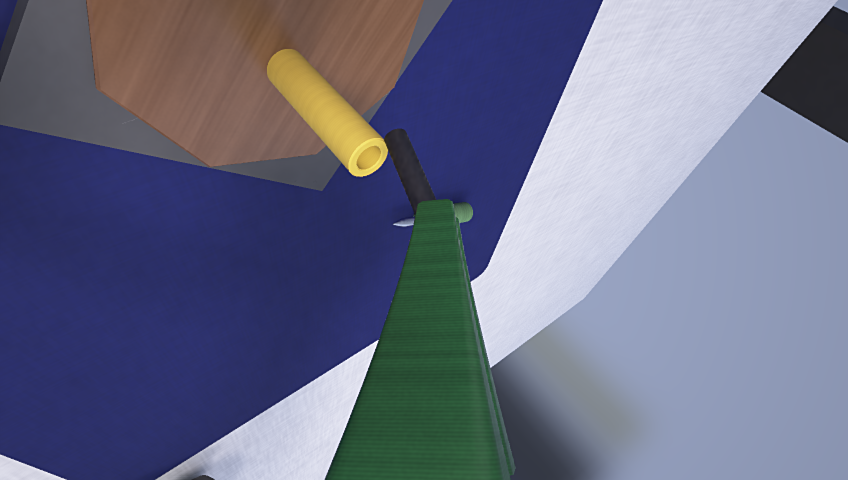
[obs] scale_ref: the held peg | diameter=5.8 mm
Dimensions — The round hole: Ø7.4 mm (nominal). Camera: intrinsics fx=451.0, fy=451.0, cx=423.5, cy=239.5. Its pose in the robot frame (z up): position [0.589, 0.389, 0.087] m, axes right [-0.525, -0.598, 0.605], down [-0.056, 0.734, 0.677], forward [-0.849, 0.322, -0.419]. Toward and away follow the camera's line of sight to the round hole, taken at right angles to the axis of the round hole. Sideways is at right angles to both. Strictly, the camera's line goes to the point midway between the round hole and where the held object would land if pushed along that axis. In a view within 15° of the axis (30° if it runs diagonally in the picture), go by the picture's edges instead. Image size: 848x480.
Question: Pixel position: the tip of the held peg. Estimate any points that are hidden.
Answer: (395, 136)

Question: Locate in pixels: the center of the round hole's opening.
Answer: (369, 158)

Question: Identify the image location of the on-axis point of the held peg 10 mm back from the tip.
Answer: (409, 169)

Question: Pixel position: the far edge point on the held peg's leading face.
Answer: (399, 142)

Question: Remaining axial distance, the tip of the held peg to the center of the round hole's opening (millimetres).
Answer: 3.8 mm

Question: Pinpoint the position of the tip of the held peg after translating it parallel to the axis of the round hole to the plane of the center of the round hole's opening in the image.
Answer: (386, 127)

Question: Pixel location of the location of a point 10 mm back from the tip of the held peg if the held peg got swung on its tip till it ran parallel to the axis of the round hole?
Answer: (420, 161)

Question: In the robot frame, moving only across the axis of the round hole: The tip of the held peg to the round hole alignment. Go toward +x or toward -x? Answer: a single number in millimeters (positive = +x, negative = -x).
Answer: -1.7

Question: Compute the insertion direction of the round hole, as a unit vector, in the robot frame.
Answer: [0.00, 0.00, -1.00]

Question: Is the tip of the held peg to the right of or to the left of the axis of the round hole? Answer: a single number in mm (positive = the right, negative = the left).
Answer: 8.4

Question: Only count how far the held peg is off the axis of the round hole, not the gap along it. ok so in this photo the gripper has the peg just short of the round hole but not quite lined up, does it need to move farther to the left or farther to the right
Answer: farther to the left

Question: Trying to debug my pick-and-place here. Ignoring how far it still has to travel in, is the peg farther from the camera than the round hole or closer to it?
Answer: Closer

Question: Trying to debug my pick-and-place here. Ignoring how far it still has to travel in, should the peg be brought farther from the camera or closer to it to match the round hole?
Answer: Farther

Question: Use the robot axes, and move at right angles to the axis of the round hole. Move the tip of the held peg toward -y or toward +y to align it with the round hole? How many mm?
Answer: +y, 9.2 mm
